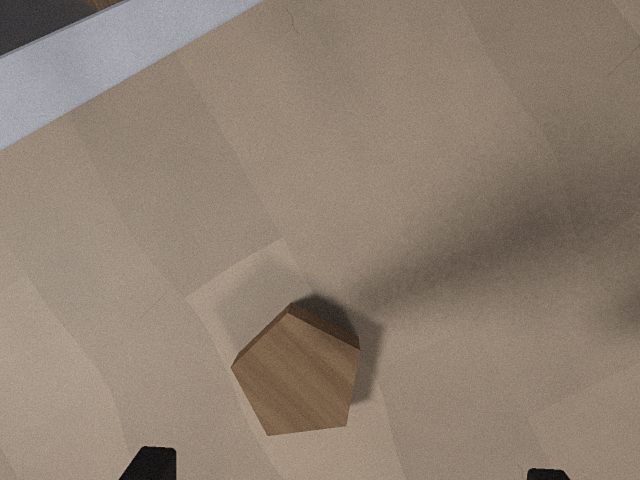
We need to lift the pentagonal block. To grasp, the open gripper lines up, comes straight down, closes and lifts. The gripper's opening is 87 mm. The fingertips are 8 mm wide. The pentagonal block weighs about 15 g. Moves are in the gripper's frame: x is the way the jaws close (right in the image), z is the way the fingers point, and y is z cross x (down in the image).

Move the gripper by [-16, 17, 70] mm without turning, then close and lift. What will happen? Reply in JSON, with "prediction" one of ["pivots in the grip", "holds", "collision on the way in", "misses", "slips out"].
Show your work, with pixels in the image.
Open fingertips: [191, 402] and [412, 414]
Their height above the table: 10 mm
Way in: clear.
The fingers overlap it by 6 mm from their tips.
Width at the pads: 37 mm
Once gripped, the pads press on it about 20° from head-on.
Weight: about 15 g
Center of mass: [299, 371], 15 mm horizontally from the middle of where it's gripped
The pads can hold that.
Answer: {"prediction": "holds"}
